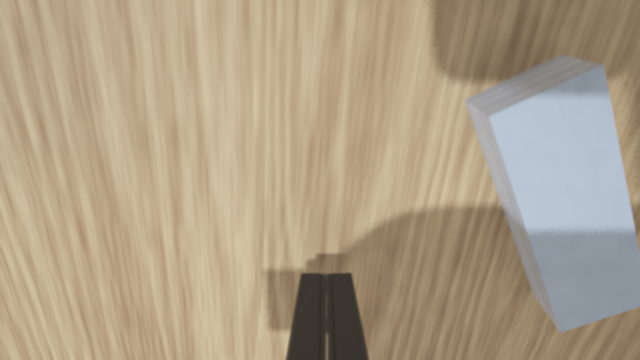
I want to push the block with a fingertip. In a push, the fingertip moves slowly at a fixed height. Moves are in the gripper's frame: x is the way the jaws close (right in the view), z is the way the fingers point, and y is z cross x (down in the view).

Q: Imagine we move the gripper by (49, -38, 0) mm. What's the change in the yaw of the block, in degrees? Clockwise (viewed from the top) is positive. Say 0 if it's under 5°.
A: 30

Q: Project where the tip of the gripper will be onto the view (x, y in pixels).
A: (557, 148)

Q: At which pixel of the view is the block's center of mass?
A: (560, 205)

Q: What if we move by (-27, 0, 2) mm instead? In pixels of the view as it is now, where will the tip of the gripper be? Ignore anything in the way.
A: (221, 286)

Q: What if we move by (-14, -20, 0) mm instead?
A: (265, 225)

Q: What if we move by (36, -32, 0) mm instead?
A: (488, 173)
